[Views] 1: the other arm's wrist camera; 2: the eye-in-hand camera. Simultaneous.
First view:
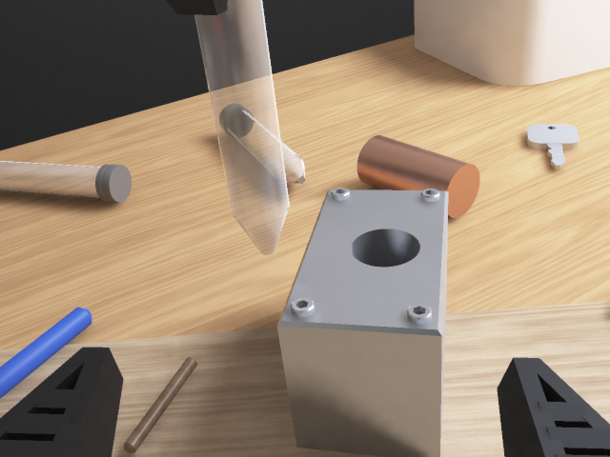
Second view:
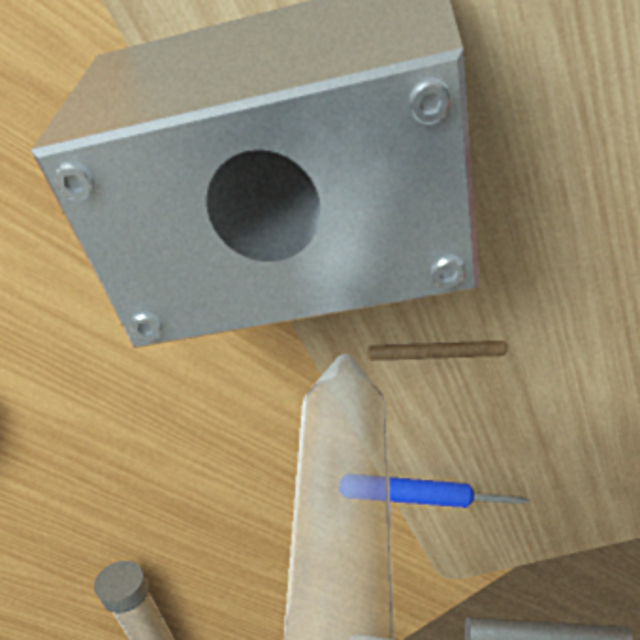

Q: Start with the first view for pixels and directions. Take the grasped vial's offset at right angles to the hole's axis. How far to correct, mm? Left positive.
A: -33.3 mm
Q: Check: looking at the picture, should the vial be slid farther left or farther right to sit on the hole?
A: Farther right
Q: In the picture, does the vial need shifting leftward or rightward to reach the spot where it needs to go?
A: It needs shifting rightward.
